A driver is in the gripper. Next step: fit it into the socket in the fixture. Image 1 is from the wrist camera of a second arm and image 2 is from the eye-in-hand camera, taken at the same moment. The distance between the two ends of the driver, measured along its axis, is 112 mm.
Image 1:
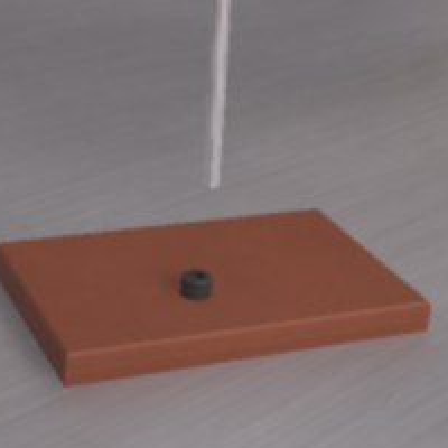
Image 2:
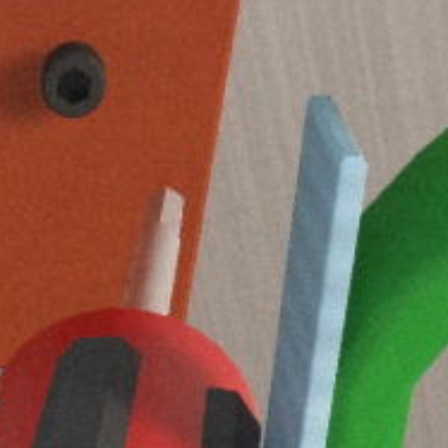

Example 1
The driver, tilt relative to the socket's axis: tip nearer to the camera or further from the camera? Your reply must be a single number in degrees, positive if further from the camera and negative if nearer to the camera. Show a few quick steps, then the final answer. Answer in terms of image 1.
If it were straight, the driver would be seen about 67° from end-on
It's seen about 75° from end-on
Its rear end leans 75 - 67 = 8° further from the camera, so its tip points nearer to the camera
Final answer: -8
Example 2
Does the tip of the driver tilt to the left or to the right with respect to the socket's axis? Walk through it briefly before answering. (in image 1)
Tip at x=210, y=186
30 mm back along its center line: x=219, y=34
If it were straight, that would be at x=225, y=39
The difference has a component of 6.5 px to the left
At about 5.3 px/mm, that's 6.5 / 5.3 = 1.2 mm
Its rear end leans asin(1.2 / 30) = 2° that way, so its tip points to the right
Final answer: right
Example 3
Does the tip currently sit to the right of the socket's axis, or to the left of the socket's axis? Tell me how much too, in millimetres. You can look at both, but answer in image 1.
right, 0.9 mm
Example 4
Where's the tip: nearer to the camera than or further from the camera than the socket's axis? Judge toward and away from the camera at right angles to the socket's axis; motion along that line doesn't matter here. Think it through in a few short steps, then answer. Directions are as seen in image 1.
Image 1: tip at x=210, y=186, socket at x=197, y=275
Image 2: tip at x=165, y=205, socket at x=74, y=86
Let g be the gap along the axis, d the offset away from image 1's camera, and s the offset to the right in image 1
s ≈ 0.9 mm
In image 1 it looks 17.3 mm out along the axis: 0.89 g + 0.46 d = 17.3
In image 2 it looks 7.0 mm across the axis (right is positive): -0.76 d + 0.65 s = 7.0
Solving: g = 23.8 mm, d = -8.4 mm
Final answer: nearer
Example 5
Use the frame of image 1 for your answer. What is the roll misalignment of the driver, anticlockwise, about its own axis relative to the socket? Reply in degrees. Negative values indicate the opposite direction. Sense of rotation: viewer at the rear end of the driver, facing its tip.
4
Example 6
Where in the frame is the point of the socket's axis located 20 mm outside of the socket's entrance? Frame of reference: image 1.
x=205, y=186
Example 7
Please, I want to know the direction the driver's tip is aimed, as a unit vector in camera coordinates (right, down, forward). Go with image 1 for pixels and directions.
[-0.05, 0.98, 0.19]
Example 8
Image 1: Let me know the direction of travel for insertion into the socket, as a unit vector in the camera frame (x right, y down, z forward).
[-0.08, 0.94, 0.33]
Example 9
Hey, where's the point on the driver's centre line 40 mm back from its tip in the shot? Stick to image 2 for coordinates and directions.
x=130, y=385
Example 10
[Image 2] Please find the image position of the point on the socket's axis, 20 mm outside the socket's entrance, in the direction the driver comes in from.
x=81, y=151
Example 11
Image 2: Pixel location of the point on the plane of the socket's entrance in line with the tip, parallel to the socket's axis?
x=147, y=123
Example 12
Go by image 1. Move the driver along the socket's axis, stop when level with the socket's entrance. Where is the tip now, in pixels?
x=199, y=294
